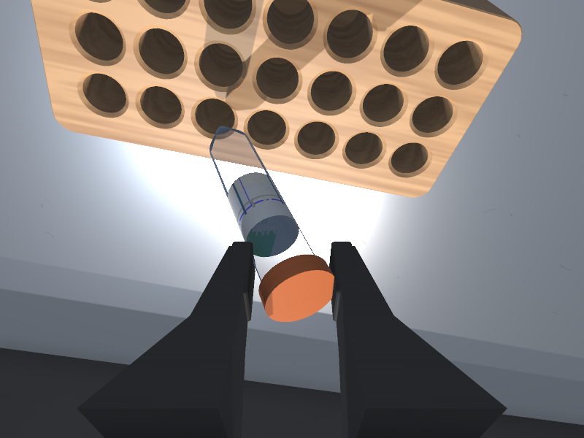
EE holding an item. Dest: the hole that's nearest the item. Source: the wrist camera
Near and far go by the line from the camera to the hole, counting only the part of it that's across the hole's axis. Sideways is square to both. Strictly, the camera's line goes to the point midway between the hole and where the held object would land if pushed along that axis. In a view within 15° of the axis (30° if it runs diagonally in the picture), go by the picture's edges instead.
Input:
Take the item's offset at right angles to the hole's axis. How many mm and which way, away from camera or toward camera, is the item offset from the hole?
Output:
2.3 mm toward the camera.
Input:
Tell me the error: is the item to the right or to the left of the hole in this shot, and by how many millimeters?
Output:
To the right, 5.0 millimeters
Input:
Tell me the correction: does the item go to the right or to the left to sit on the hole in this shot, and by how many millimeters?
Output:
To the left, 5.0 millimeters
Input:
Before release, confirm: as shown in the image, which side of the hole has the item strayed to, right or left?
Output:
Right
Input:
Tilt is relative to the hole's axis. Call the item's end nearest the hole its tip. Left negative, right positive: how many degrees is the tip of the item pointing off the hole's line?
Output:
-19.0°
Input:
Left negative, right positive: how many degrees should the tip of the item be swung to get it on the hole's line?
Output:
19.0°
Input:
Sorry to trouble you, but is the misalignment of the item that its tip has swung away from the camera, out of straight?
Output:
Yes
